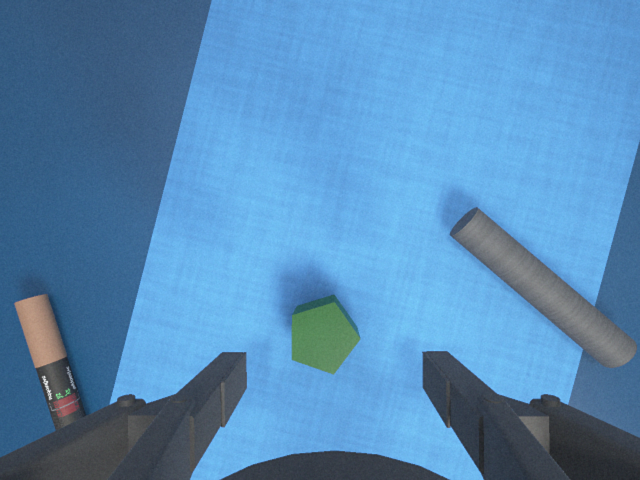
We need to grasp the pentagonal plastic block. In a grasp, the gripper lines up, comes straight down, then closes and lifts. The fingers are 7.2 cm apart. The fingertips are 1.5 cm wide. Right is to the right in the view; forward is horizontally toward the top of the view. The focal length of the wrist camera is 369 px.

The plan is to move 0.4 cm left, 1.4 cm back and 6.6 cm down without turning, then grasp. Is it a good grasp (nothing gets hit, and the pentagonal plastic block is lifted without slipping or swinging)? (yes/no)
yes

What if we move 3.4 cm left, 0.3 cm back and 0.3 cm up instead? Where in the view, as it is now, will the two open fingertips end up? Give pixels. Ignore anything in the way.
[161, 379] and [338, 379]

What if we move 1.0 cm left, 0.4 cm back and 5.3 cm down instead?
[250, 342] and [379, 341]

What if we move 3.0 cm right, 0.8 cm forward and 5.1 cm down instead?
[322, 323] and [455, 322]

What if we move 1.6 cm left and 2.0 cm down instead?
[222, 354] and [377, 354]

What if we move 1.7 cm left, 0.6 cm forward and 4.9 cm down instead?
[237, 326] and [369, 325]

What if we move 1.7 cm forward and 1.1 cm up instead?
[239, 335] and [429, 334]

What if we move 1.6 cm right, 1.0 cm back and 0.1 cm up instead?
[284, 395] and [462, 395]

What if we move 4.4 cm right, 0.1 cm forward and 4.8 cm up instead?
[365, 431] and [629, 432]
